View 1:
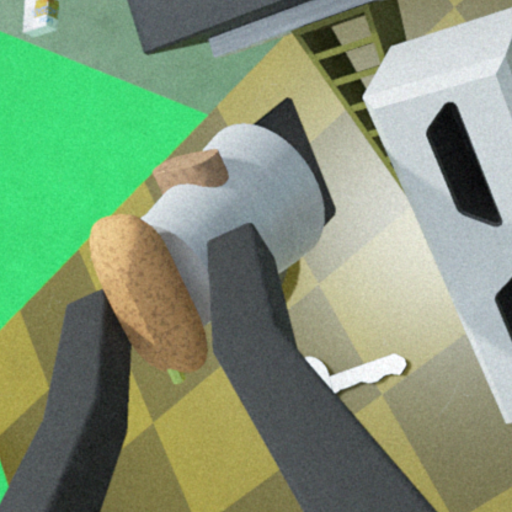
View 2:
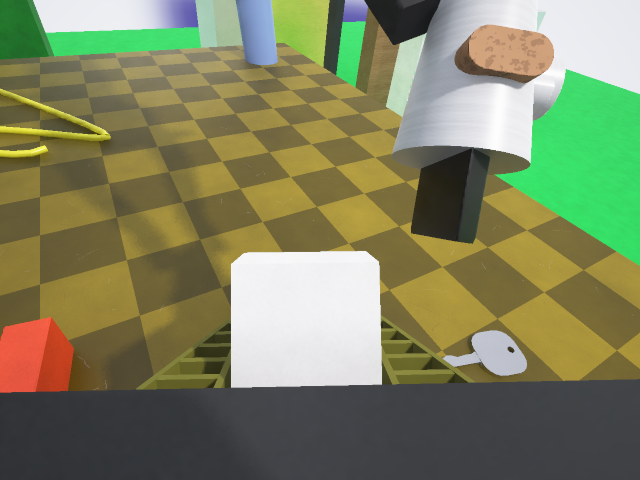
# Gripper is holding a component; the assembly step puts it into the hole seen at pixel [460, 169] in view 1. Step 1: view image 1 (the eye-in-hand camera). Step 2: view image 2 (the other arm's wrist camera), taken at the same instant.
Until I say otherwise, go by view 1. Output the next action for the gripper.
Swing the component's back end 11° to the right, pivoting on its tip. Move the component 33 mm to the right and 12 mm toward the viewer. Then push it straight in.
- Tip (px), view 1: (303, 157)
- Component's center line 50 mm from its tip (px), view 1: (180, 267)
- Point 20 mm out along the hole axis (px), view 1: (442, 219)
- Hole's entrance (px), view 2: (307, 252)
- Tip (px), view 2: (441, 238)
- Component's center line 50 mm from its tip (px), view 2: (479, 25)
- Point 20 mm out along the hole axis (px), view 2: (306, 181)
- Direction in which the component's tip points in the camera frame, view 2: [-0.15, 0.99, 0.06]
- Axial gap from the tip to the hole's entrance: 3 mm
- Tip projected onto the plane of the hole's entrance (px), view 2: (441, 250)
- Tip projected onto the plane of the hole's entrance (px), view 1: (307, 151)

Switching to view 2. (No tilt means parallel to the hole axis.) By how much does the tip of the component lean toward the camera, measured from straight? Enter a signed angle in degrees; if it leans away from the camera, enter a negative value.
-5°

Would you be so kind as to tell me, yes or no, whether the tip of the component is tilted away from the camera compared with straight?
Yes

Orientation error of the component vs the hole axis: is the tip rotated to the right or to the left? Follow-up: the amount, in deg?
Left, 11°

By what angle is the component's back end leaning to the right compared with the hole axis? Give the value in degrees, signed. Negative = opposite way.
11
